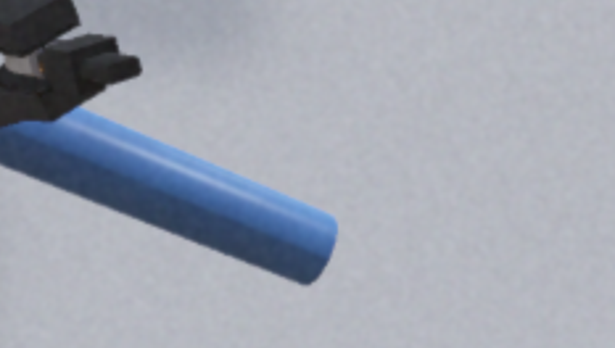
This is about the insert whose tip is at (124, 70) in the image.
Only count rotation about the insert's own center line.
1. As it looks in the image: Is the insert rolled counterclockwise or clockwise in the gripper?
clockwise
